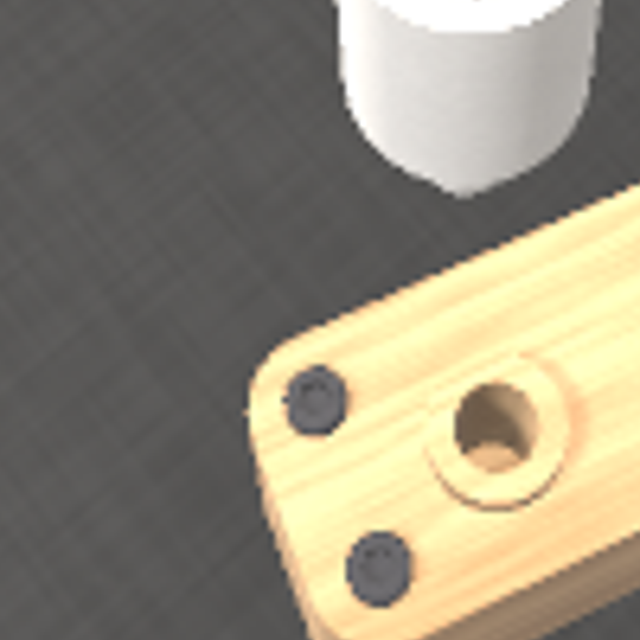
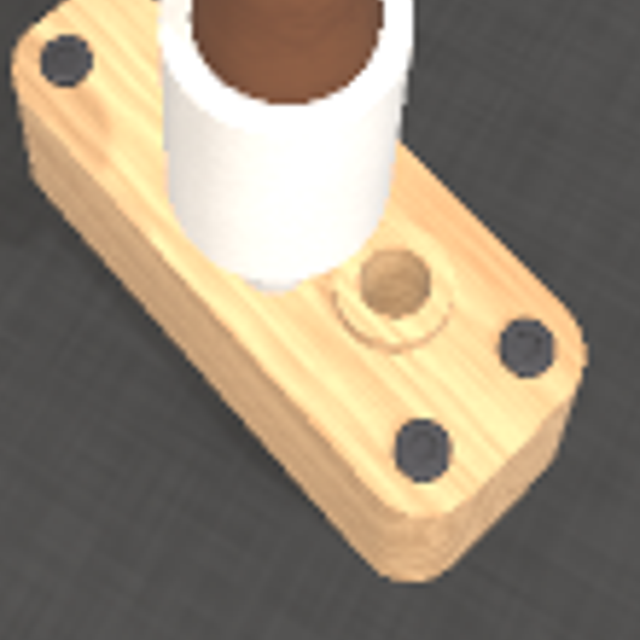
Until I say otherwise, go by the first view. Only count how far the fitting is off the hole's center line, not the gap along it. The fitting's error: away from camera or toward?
Away from the camera.
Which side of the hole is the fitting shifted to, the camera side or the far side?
The far side, 12.5 mm.
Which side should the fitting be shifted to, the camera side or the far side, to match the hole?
The camera side, 12.5 mm.
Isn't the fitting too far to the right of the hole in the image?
No
